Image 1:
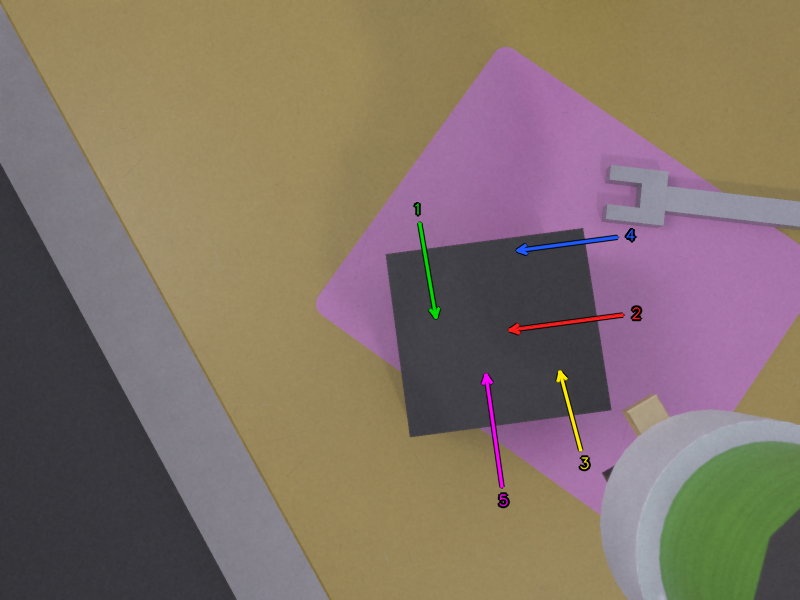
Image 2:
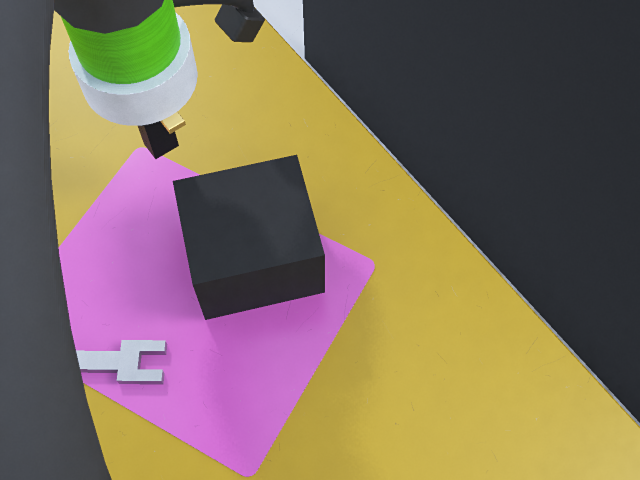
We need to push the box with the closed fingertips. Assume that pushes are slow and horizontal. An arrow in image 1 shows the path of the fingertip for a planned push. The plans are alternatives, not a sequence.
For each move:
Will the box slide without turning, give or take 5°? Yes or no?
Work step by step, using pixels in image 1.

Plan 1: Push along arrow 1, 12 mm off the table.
Center of mass: (488, 333)
Path: (419, 223) to (435, 317)
Looking along the push, its line passes 26 mm right of the center of mass.
Pushing on the right turns it counterclockwise.
Answer: No

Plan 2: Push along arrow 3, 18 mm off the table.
Center of mass: (488, 333)
Path: (580, 450) to (559, 372)
Looking along the push, its line passes 38 mm right of the center of mass.
Pushing on the right turns it counterclockwise.
Answer: No
